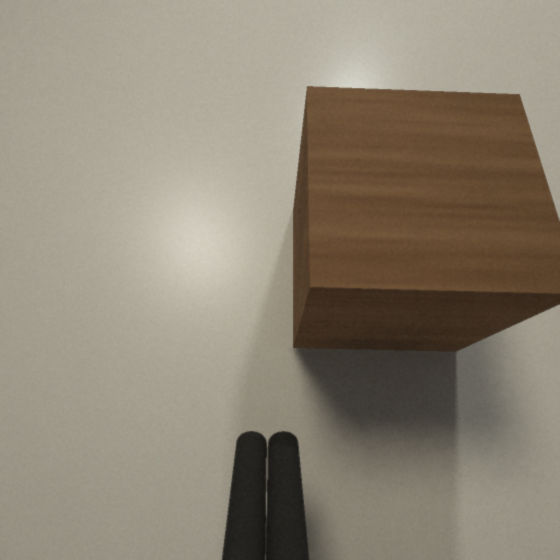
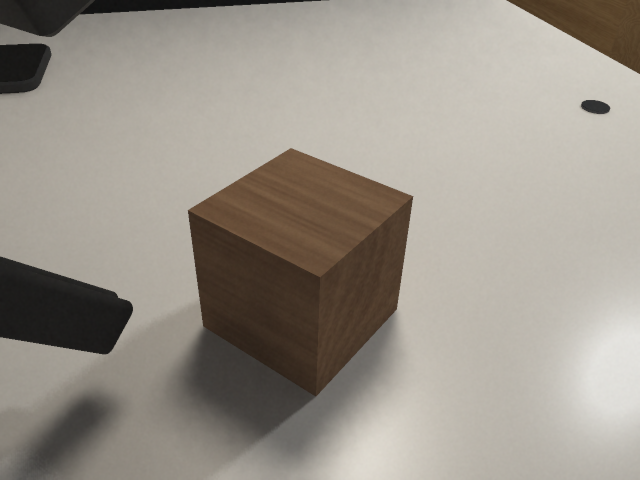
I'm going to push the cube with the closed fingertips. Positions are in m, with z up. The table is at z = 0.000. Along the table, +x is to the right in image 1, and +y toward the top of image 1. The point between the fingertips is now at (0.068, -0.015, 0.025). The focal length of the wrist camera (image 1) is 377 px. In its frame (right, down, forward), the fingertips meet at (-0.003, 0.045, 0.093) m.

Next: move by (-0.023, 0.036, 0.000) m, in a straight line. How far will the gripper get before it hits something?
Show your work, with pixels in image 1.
Path of the gripper's tip: (267, 462) to (186, 322)
Height above the table: 0.025 m to 0.025 m
Nothing is in the way.
Answer: All the way

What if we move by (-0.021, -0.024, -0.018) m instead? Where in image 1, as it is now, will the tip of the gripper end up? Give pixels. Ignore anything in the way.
(185, 558)
